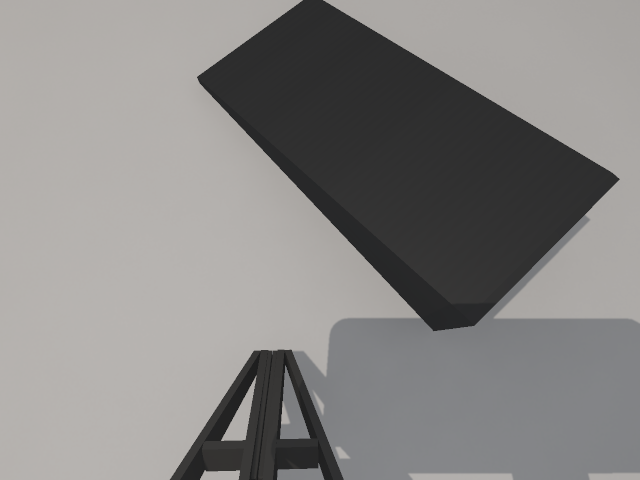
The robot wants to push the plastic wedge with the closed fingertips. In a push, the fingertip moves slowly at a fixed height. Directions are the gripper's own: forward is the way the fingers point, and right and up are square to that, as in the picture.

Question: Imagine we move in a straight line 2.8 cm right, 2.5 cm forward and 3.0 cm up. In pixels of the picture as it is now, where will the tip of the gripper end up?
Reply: [380, 198]

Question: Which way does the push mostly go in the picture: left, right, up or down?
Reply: up

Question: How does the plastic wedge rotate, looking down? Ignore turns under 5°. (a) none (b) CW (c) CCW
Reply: a
